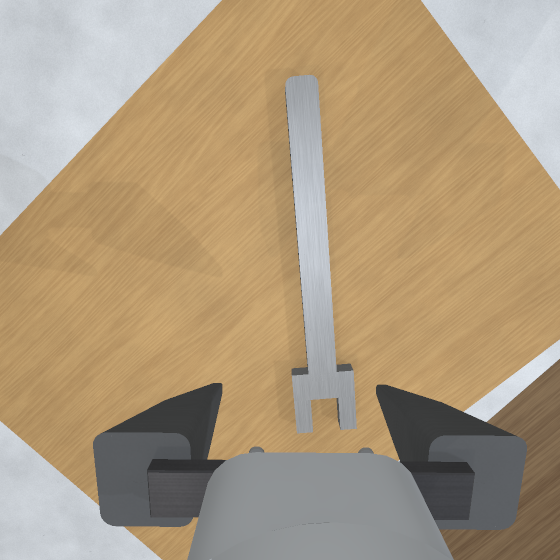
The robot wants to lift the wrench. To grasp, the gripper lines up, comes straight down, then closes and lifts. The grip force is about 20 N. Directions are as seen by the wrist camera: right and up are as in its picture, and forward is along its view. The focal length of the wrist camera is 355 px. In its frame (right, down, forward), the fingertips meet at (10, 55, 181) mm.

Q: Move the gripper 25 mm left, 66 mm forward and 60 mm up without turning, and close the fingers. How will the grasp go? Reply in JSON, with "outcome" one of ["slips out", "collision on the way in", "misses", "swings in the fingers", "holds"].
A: {"outcome": "collision on the way in"}

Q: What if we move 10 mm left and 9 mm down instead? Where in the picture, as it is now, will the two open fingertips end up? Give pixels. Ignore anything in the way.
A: (203, 404) and (356, 406)

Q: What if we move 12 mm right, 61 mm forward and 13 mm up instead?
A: (255, 342) and (370, 343)

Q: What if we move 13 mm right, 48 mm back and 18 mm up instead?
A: (236, 379) and (445, 381)

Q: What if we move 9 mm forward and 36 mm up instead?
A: (225, 315) and (371, 317)
